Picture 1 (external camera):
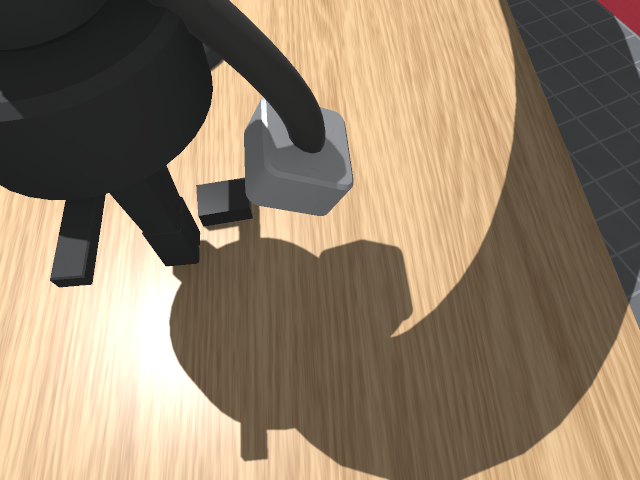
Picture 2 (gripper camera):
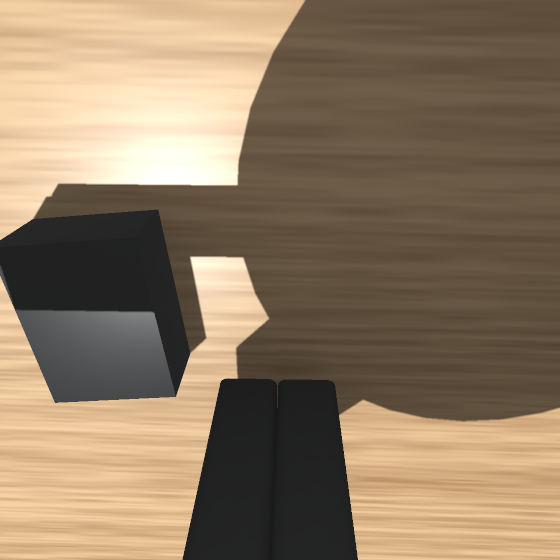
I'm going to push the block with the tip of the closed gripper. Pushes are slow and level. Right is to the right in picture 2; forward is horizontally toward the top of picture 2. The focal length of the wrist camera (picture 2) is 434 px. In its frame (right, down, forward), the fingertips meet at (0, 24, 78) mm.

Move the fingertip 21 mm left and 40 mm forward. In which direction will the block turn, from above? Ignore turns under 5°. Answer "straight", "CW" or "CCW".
CCW

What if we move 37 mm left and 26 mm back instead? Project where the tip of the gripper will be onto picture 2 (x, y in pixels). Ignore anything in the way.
(102, 506)

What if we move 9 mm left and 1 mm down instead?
(231, 409)
